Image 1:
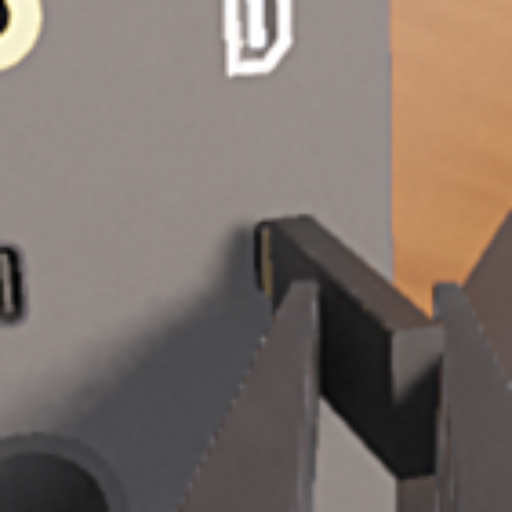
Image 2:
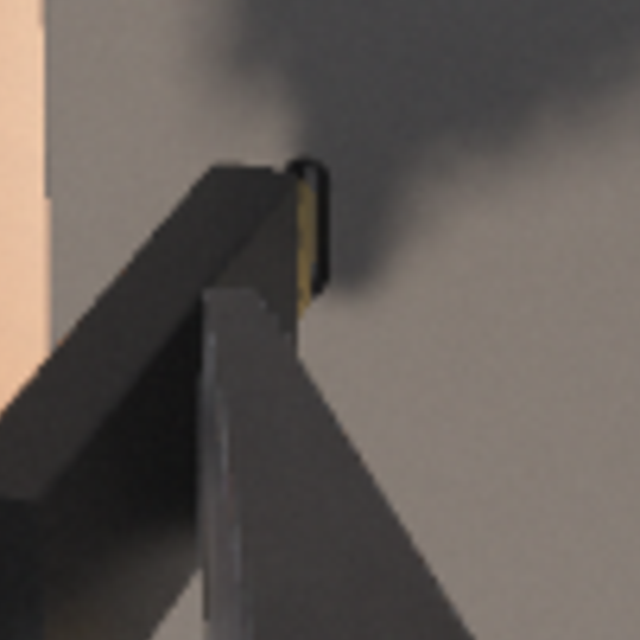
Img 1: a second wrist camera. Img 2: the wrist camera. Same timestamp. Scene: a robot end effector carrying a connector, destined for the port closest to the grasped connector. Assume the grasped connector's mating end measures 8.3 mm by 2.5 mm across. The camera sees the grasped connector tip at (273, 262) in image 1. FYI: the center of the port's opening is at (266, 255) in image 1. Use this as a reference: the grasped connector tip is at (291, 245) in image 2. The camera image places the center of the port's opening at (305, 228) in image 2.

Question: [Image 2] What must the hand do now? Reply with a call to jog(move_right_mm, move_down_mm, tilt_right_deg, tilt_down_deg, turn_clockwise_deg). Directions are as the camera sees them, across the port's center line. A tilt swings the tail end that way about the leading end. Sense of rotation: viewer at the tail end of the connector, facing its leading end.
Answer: jog(0.1, 0.0, 0, 0, 0)
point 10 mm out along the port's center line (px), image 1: (291, 280)
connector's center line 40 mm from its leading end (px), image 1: (392, 378)
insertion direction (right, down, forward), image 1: [-0.33, -0.33, 0.88]
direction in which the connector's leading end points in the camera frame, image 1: [-0.33, -0.33, 0.88]
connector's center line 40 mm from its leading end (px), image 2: (47, 571)
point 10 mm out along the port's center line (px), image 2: (255, 296)
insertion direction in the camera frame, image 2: [0.33, -0.42, 0.84]
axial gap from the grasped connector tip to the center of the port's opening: 3 mm
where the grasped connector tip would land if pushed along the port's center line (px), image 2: (304, 227)
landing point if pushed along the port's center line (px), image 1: (266, 255)
